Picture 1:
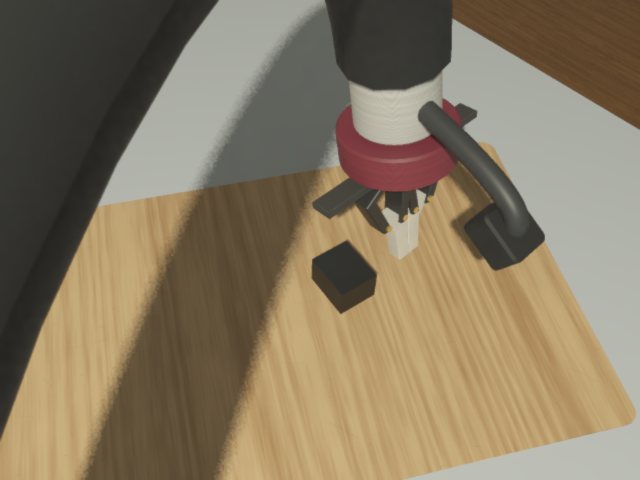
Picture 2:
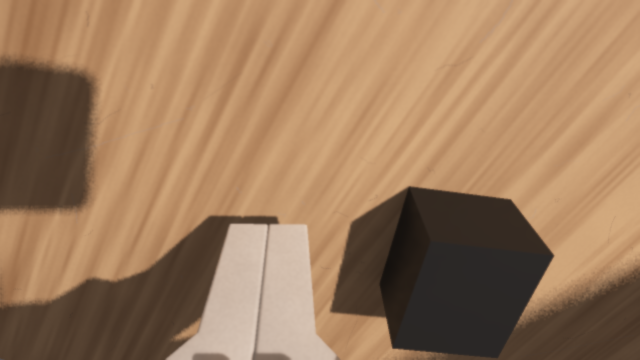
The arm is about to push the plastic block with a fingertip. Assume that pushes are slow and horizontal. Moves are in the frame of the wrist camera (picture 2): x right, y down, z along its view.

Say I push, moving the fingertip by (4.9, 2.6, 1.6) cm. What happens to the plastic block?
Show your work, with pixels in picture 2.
The push goes from (269, 239) to (444, 321).
In picture 2, it goes mostly right.
The center of mass is at (453, 271).
The push's line passes below the center of mass.
Pushing right, below the center of mass, turns it counterclockwise.
Answer: It slides, and turns counterclockwise by about 55° (seen from above).
